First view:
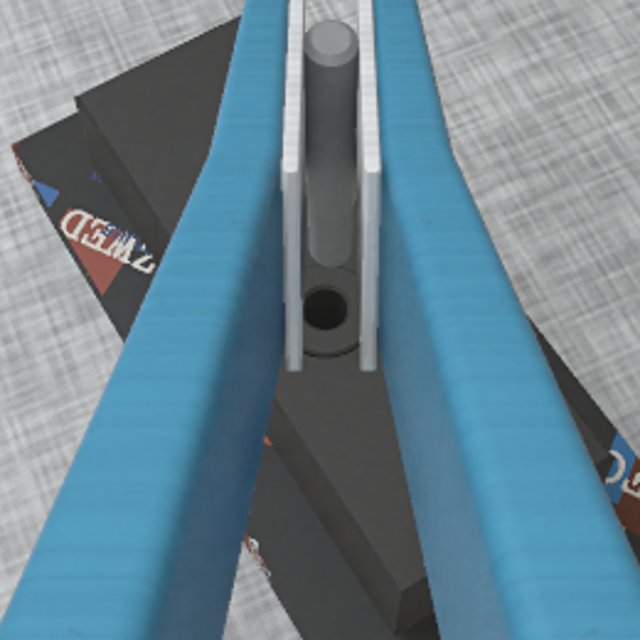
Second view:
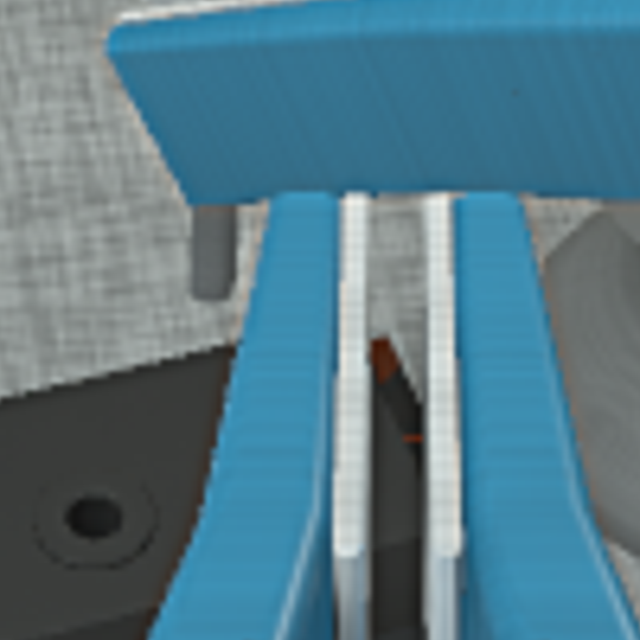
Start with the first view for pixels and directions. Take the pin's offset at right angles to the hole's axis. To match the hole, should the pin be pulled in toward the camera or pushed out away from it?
Pushed out

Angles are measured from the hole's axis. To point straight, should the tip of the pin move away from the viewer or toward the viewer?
toward

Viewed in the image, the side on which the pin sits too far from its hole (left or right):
Right
